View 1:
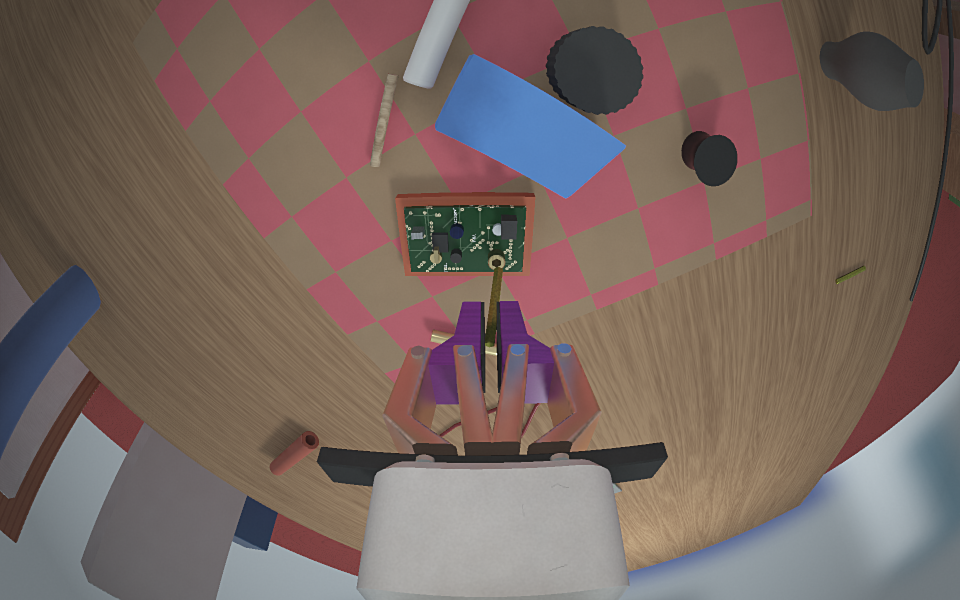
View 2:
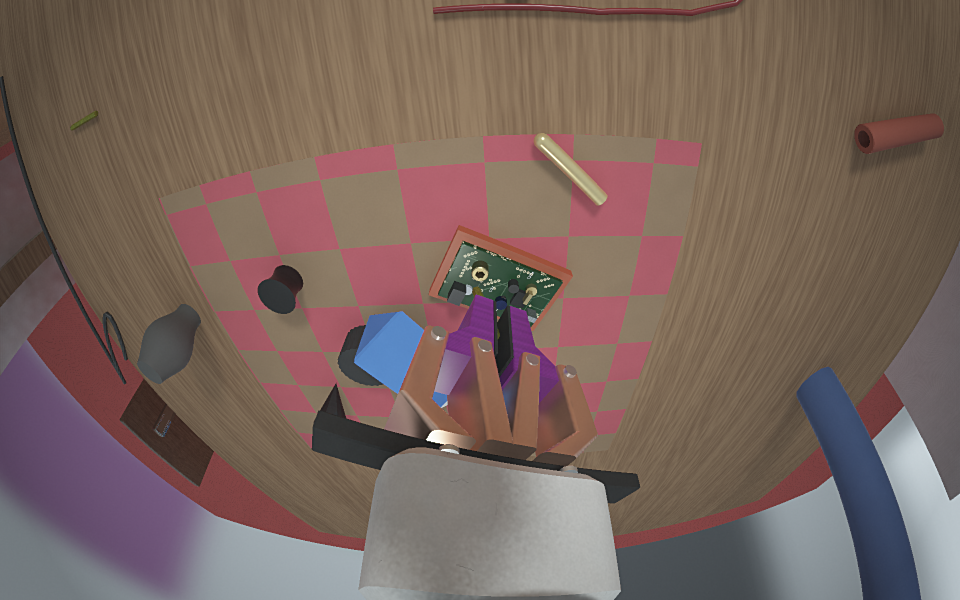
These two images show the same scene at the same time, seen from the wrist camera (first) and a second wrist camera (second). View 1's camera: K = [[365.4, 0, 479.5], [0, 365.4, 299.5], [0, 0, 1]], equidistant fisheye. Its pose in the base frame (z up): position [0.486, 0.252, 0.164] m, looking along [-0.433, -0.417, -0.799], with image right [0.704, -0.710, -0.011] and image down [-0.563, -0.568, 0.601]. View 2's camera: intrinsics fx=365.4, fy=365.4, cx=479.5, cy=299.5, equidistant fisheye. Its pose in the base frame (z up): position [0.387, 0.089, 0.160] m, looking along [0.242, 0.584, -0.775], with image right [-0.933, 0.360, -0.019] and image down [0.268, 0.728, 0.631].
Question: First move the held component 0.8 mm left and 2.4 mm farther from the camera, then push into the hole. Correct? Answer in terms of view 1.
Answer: No. Swing the held component's back end 7° right and 14° closer to the camera, pivoting on its tip. Then make that move, and push it straight in.
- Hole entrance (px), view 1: x=496, y=263
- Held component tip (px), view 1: x=498, y=269
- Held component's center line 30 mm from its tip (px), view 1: x=491, y=324
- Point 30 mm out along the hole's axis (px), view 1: x=498, y=301
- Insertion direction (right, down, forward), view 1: [0.01, -0.60, 0.80]
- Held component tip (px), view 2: x=476, y=290
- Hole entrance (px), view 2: x=480, y=274
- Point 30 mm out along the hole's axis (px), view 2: x=478, y=315
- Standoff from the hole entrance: 9.8 mm
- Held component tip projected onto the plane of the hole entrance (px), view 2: x=476, y=277
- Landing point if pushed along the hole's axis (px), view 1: x=498, y=258
